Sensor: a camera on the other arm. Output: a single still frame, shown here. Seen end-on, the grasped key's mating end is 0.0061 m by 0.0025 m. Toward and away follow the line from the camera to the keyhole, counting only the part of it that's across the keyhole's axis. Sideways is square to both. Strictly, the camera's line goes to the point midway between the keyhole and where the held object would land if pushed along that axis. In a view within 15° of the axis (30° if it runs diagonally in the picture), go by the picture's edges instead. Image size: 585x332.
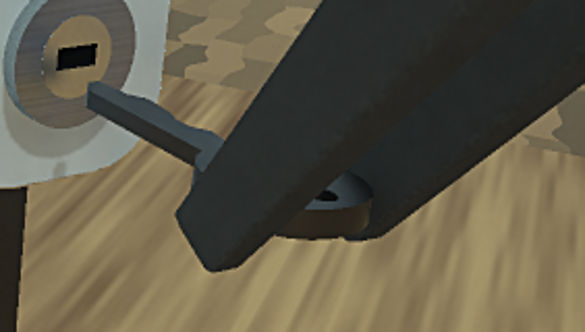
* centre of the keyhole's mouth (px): (76, 56)
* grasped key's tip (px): (92, 90)
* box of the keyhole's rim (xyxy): [56, 43, 97, 71]
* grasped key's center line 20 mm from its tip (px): (190, 142)
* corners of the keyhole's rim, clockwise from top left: (57, 48), (97, 43), (95, 65), (56, 71)
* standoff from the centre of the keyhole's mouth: 4.2 mm
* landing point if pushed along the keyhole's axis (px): (73, 80)

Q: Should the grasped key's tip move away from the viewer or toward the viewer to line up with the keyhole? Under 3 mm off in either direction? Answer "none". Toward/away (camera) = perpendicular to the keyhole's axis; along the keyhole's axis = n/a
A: none

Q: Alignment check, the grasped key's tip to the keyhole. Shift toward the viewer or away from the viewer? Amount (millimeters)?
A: 1.4 mm toward

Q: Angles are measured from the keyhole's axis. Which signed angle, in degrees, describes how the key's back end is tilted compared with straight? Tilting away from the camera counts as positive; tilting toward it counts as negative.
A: -2°

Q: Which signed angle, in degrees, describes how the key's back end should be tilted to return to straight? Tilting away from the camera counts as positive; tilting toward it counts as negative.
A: +2°

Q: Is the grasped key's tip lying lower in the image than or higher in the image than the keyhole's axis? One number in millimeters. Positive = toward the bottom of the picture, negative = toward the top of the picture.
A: 3.2

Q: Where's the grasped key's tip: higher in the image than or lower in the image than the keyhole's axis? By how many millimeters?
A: 3.2 mm lower

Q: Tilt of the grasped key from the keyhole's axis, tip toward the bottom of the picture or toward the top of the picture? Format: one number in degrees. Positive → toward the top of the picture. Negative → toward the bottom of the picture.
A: 1

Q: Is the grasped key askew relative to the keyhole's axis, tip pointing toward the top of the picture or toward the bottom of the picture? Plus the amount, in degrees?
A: 1° up
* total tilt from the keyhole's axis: 2°
